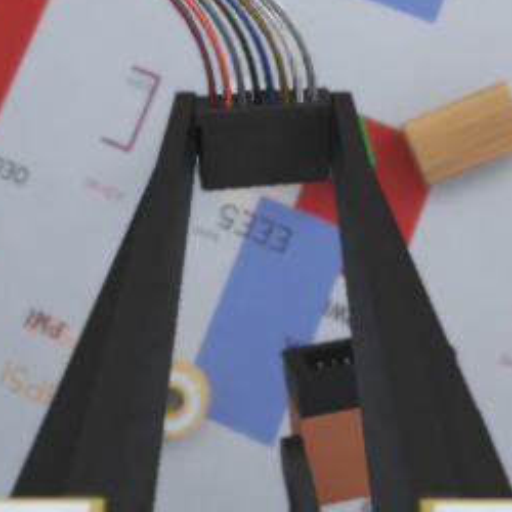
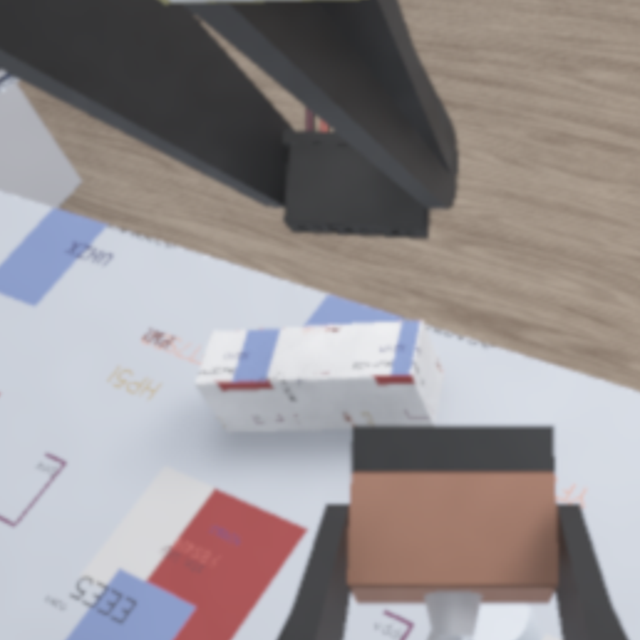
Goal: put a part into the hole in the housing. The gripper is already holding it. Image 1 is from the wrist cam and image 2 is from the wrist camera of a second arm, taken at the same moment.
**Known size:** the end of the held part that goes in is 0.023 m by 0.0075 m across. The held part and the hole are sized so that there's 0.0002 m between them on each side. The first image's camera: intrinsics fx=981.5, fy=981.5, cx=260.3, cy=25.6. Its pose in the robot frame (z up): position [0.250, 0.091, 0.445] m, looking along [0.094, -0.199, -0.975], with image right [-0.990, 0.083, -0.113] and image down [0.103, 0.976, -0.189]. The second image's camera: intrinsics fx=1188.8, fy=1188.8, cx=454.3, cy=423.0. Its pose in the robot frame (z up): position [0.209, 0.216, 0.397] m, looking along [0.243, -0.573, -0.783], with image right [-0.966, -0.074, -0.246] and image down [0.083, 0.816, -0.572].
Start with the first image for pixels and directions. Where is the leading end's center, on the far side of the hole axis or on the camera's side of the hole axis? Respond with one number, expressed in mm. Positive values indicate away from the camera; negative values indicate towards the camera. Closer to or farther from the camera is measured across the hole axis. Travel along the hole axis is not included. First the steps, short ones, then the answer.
The first image: leading end at (263, 177), hole at (366, 350)
The second image: leading end at (356, 231), hole at (453, 439)
Let g be the gap along the axis, d the offset away from the first image's camera, and s the offset to the right in the first image
s ≈ -15.2 mm
In the first image it looks 30.7 mm out along the axis: 0.91 g + 0.41 d + 0.02 s = 30.7
In the second image it looks 33.6 mm out along the axis: 0.95 g - 0.3 d + 0.06 s = 33.6
Solving: g = 35.4 mm, d = -2.9 mm
Answer: -2.9
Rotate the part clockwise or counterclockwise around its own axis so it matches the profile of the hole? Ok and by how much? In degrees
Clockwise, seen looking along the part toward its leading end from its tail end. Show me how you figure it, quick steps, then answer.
Across its leading end, its midline runs from (199, 182) to (326, 172)
Matched to the hole, that would run from (199, 183) to (325, 171)
So it's rolled about 2° clockwise
Answer: counterclockwise, 2°
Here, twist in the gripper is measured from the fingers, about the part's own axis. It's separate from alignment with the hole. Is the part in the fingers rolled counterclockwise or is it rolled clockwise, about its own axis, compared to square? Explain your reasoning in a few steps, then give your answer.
Across its leading end, its midline runs from (199, 182) to (326, 172)
Square in the fingers, that would run from (199, 177) to (327, 177)
So it's rolled about 9° counterclockwise
Answer: counterclockwise
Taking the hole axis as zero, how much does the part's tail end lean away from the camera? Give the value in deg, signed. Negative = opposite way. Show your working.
If it were straight, the part would be seen about 76° from end-on
It's seen about 61° from end-on
Its tail end leans 76 - 61 = 15° towards the camera, so its leading end points away from the camera
Answer: -15
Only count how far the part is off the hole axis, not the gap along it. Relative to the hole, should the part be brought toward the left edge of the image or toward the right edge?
It should be brought toward the right edge.
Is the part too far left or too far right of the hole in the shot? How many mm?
Left, 15.2 mm
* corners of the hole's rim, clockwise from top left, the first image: (300, 353), (419, 331), (434, 347), (310, 370)
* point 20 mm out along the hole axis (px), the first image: (355, 245)
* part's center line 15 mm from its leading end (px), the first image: (263, 100)
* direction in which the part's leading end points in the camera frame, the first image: [0.00, 0.94, 0.34]
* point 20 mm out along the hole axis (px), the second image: (453, 319)
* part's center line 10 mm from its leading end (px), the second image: (360, 170)
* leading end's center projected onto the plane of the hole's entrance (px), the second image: (350, 439)
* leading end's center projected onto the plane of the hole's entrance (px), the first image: (285, 366)
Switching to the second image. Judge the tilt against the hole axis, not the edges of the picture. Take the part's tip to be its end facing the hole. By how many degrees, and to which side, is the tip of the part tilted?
3° to the left
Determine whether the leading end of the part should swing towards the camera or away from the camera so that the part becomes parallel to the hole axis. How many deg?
towards, 16°
